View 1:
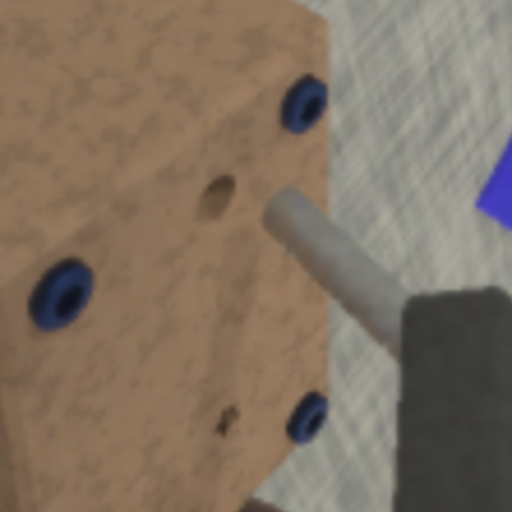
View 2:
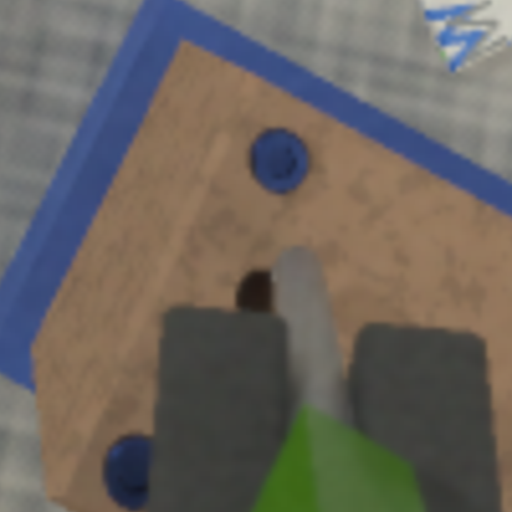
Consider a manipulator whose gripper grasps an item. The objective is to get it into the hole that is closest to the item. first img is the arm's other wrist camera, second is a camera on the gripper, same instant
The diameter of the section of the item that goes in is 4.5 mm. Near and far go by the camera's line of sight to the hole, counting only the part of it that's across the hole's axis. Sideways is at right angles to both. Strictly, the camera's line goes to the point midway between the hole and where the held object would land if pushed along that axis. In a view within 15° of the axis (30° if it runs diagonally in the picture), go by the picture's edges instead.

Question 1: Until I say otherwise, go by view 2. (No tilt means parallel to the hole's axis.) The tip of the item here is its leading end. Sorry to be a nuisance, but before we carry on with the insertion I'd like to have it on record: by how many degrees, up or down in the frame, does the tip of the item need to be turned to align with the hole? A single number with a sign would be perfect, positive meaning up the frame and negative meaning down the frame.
-6°
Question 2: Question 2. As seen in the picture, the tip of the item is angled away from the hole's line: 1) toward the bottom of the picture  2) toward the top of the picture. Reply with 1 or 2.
2
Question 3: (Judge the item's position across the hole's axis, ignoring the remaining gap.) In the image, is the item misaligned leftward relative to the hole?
No
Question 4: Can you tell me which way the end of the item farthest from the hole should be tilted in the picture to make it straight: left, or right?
Right
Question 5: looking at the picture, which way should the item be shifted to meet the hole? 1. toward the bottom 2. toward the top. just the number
1
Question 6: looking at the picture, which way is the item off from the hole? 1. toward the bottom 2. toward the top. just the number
2
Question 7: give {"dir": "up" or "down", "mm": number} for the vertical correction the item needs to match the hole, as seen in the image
{"dir": "down", "mm": 2.9}
